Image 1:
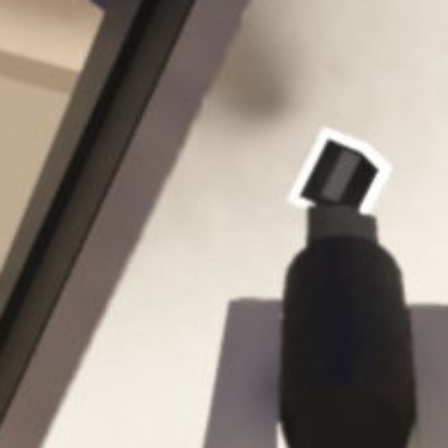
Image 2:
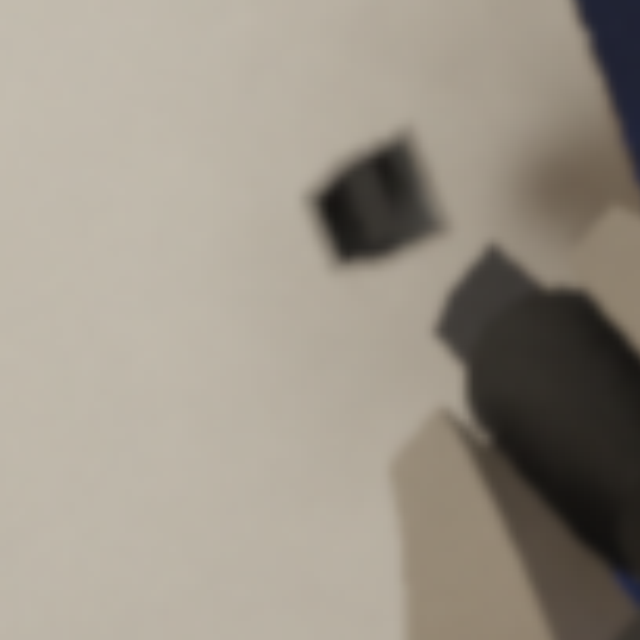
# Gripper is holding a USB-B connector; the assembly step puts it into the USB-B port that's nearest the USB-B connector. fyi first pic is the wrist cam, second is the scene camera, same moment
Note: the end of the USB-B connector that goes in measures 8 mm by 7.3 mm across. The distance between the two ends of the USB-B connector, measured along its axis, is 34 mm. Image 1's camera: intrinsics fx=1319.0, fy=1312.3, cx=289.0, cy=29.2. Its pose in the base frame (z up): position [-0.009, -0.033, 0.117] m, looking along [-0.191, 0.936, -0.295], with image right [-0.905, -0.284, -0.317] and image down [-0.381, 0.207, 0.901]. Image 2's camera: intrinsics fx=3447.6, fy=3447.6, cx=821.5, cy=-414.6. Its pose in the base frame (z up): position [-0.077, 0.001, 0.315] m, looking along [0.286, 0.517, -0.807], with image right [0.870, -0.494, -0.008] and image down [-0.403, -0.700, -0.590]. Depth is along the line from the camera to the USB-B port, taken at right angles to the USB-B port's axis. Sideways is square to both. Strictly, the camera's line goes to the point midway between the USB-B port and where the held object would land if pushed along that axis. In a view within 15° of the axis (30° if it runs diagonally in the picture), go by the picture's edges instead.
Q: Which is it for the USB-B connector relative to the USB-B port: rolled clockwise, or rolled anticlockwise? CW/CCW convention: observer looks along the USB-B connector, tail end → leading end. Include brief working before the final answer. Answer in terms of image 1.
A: Across its leading end, its midline runs from (306, 237) to (375, 239)
Matched to the USB-B port, that would run from (309, 225) to (371, 251)
So it's rolled about 24° anticlockwise
Answer: anticlockwise

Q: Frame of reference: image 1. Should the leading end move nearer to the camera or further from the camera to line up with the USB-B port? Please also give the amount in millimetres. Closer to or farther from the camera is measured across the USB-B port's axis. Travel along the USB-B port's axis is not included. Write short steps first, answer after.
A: Image 1: leading end at (340, 238), USB-B port at (341, 178)
Image 2: leading end at (493, 313), USB-B port at (374, 207)
Let g be the gap along the axis, d the offset away from image 1's camera, and s the offset to the right in image 1
s ≈ -1.9 mm
In image 1 it looks 6.0 mm out along the axis: 0.41 g + 0.91 d + 0.01 s = 6.0
In image 2 it looks 10.6 mm out along the axis: 0.54 g - 0.74 d + 0.41 s = 10.6
Solving: g = 18.6 mm, d = -1.8 mm
Answer: further, 1.8 mm

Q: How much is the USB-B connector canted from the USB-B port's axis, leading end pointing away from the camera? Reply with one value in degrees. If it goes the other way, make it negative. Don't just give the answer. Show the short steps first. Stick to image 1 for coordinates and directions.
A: If it were straight, the USB-B connector would be seen about 27° from end-on
It's seen about 29° from end-on
Its tail end leans 29 - 27 = 2° further from the camera, so its leading end points nearer to the camera
Answer: -2

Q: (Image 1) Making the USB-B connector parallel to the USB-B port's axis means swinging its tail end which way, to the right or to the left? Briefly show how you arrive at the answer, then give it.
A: Leading end at (340, 238)
30 mm back along its center line: (347, 412)
If it were straight, that would be at (381, 396)
The difference has a component of 37.3 px to the left
At about 11.9 px/mm, that's 37.3 / 11.9 = 3.1 mm
Its tail end leans asin(3.1 / 30) = 6° that way, so its leading end points to the right
Answer: right

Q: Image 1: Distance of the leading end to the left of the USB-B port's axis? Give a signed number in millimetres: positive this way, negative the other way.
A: 1.9

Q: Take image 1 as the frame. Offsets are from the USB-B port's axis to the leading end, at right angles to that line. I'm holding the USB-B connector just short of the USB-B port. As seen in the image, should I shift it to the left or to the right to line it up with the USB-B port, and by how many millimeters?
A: To the right, 1.9 mm
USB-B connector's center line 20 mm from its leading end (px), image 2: (607, 429)
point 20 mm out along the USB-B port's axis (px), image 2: (464, 337)
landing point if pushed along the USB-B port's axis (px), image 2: (408, 193)
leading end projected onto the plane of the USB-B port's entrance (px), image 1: (322, 169)
